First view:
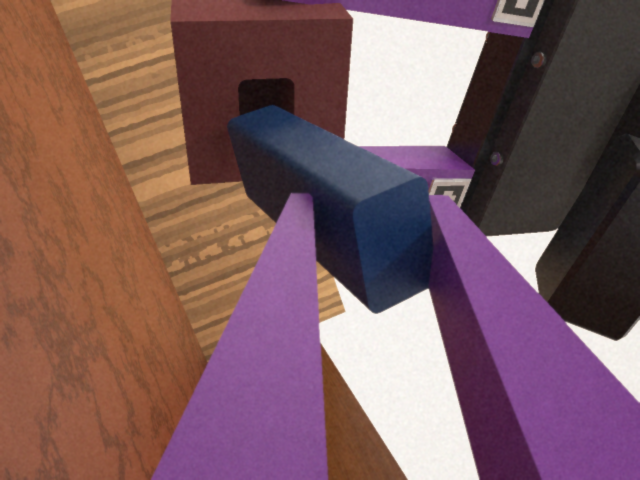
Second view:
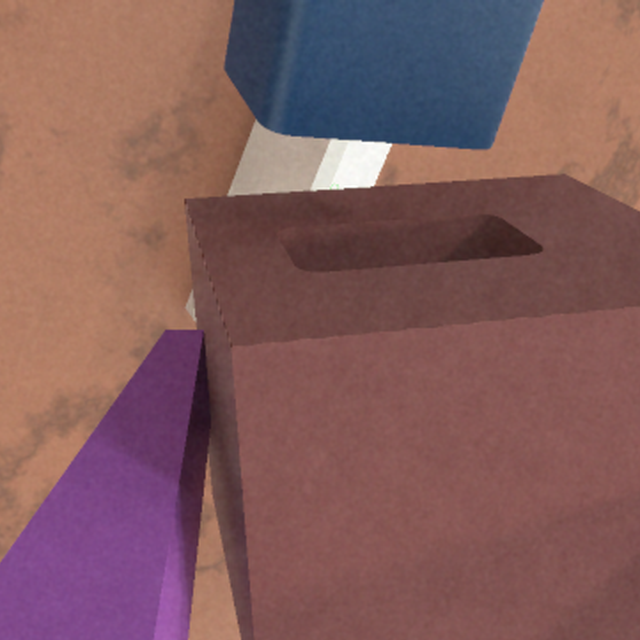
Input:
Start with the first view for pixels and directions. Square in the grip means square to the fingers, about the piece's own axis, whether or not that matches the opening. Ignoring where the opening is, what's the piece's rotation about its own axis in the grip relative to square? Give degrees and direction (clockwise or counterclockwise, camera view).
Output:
14° counterclockwise
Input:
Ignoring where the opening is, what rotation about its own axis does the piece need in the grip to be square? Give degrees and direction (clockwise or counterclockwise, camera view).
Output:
14° clockwise
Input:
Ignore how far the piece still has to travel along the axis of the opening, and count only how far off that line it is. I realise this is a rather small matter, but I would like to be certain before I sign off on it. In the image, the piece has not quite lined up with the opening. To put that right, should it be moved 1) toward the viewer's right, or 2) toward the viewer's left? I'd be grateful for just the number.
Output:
1
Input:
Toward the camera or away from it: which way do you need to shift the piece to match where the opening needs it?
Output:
Toward
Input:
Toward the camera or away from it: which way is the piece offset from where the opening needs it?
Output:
Away
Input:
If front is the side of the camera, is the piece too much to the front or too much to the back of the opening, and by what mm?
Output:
Too much to the back, 2.8 mm.
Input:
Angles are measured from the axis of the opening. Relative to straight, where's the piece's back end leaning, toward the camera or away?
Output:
It's leaning toward the camera.
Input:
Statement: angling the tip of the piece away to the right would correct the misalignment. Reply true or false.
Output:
true
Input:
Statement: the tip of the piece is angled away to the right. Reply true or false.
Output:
false
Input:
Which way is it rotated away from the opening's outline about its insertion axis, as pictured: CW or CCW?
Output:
CCW
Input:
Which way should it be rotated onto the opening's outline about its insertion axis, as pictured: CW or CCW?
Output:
CW
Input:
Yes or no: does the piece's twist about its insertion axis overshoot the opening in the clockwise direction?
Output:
No
